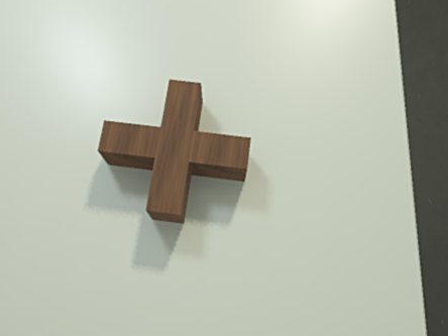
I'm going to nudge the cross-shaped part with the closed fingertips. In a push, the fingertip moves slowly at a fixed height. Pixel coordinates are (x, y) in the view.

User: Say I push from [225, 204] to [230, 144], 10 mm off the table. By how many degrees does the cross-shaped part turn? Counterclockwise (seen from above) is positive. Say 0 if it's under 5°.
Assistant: 28
